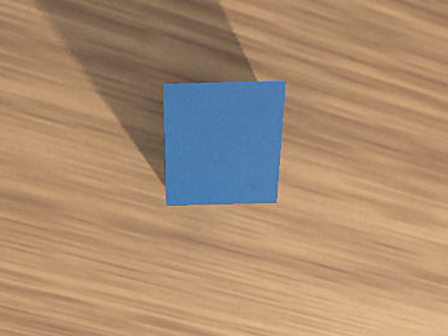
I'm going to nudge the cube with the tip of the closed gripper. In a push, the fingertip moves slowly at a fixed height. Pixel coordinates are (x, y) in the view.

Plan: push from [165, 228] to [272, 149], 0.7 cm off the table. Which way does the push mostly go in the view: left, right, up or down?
right

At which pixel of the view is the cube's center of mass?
[216, 142]

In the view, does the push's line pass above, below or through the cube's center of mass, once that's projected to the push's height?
Below it

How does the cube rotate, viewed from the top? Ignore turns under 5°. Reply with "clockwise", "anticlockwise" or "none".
anticlockwise
